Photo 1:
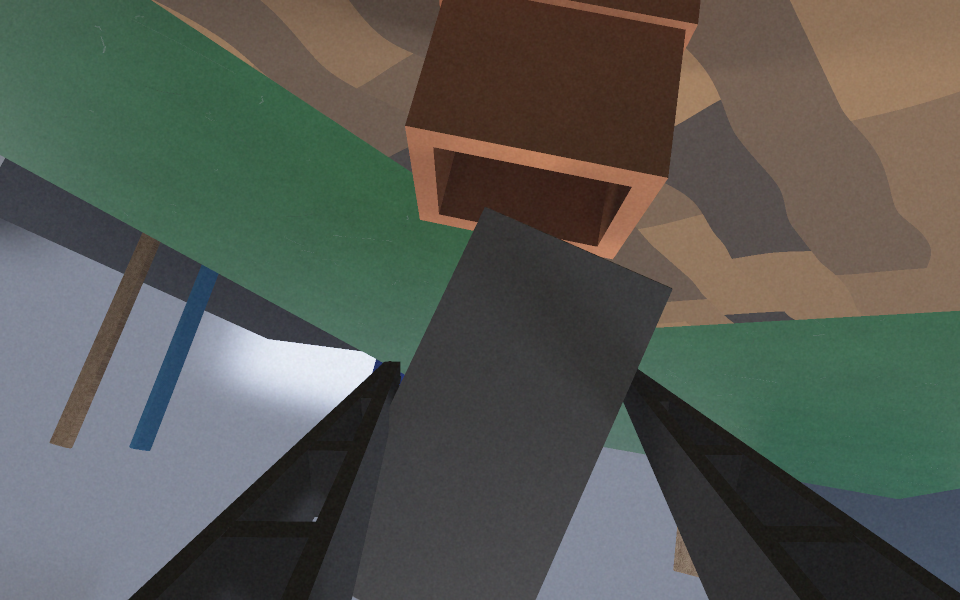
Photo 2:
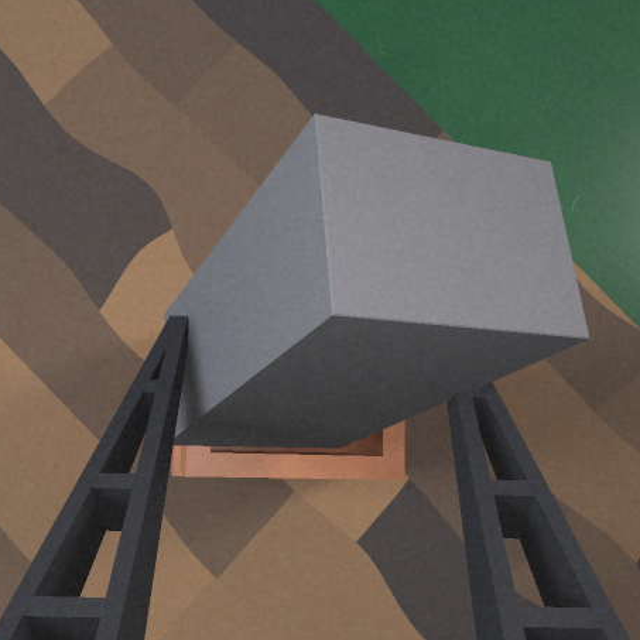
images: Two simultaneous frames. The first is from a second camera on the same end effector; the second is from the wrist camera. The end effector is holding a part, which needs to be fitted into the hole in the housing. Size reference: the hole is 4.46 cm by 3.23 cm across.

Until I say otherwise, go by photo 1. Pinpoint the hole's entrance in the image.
[523, 202]
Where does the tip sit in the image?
[569, 260]
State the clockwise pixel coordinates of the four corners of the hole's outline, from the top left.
[433, 147], [632, 186], [597, 246], [438, 214]
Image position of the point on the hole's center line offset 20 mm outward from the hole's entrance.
[508, 275]
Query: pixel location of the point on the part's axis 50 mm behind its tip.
[482, 451]
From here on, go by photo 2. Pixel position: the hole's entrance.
[299, 390]
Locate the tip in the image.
[253, 382]
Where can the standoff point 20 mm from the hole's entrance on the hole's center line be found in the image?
[315, 385]
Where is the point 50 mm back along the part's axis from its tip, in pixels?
[347, 310]
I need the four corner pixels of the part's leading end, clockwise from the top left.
[164, 313], [329, 327], [339, 448], [164, 445]
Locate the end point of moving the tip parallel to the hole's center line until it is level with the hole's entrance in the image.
[247, 385]
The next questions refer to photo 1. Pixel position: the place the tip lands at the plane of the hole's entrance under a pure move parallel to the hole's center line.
[577, 214]
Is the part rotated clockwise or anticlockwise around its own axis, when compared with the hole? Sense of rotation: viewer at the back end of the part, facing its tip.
anticlockwise
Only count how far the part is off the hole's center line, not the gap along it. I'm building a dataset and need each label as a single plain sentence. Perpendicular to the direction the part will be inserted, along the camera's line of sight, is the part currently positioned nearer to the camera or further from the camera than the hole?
It is positioned further from the camera.
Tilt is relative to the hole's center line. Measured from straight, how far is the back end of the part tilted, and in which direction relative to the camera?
12°, away from the camera
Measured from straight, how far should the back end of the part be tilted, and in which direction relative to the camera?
12°, toward the camera
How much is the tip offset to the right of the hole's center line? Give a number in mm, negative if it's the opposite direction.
13.7
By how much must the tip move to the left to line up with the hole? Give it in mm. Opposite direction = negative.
13.7
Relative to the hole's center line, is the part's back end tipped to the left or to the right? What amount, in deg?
left, 14°
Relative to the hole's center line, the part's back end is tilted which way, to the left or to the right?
left
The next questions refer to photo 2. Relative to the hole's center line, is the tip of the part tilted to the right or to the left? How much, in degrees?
left, 13°
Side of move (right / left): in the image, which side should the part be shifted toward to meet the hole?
Right
